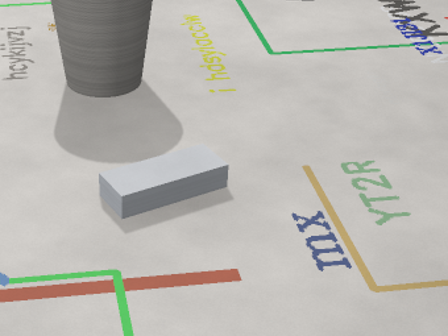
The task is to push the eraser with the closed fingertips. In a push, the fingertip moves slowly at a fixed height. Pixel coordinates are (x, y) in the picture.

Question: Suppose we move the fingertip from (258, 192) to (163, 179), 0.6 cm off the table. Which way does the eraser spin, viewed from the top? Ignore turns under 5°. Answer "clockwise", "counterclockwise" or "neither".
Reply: counterclockwise
